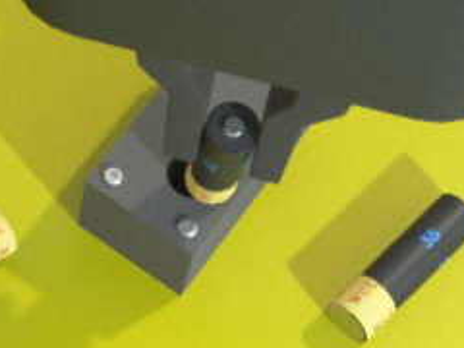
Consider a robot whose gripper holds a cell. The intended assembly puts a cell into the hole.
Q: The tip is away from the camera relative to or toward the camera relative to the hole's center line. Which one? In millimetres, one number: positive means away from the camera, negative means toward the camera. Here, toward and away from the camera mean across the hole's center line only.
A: -0.5
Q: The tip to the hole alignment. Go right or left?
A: left
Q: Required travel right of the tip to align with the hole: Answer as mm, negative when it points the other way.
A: -5.1
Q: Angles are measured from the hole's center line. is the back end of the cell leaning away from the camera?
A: no
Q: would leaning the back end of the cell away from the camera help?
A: yes
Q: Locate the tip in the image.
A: [210, 178]
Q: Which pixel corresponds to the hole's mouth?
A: [193, 174]
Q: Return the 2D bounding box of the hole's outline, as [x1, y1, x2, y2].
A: [166, 149, 219, 198]
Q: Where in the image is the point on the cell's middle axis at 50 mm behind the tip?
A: [233, 127]
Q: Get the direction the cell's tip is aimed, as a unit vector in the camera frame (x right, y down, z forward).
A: [-0.04, 0.36, 0.93]
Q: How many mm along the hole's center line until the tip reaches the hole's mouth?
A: 1.3 mm
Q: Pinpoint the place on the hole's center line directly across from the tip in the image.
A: [193, 172]
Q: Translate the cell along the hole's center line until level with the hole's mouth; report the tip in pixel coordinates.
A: [210, 180]
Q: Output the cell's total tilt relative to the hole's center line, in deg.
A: 10°
